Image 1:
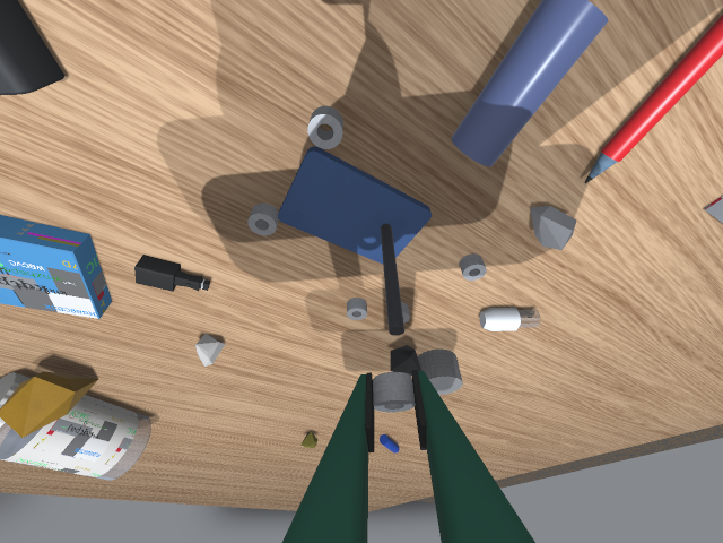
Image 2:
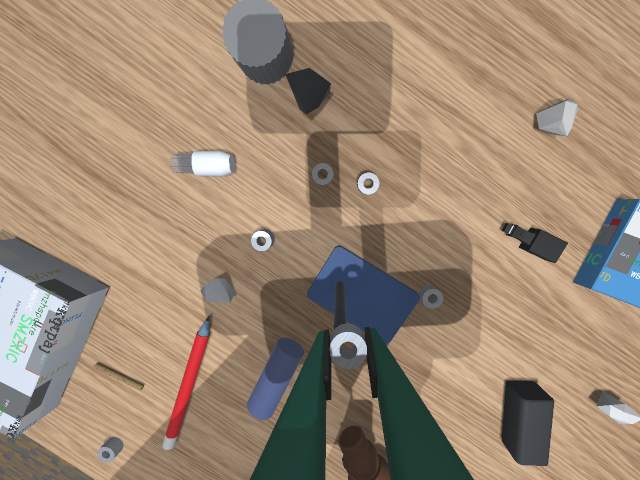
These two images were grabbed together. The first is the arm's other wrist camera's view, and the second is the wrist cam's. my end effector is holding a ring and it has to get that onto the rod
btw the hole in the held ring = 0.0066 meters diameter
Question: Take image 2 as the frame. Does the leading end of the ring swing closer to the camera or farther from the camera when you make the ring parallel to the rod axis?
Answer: closer
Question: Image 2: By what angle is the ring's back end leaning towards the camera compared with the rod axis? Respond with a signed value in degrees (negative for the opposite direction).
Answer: 6
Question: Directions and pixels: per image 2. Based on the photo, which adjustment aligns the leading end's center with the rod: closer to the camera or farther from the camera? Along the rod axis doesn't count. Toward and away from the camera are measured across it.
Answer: farther
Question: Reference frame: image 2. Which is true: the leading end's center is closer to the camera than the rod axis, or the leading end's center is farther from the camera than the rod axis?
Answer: closer
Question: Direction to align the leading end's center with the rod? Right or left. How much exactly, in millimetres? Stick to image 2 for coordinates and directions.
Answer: 3 mm left
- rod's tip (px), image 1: (396, 331)
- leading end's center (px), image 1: (392, 378)
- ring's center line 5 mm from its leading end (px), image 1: (393, 393)
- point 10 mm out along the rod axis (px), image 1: (399, 355)
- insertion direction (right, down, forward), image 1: [-0.03, -0.71, 0.70]
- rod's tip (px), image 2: (340, 327)
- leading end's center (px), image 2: (347, 340)
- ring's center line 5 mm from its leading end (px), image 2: (348, 345)
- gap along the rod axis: 17 mm
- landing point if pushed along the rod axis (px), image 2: (346, 321)
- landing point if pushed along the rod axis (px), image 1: (388, 335)
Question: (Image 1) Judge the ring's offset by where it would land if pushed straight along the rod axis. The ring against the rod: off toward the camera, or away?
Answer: away
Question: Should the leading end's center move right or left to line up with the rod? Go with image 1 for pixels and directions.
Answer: right
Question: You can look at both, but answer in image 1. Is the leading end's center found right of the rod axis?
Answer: no
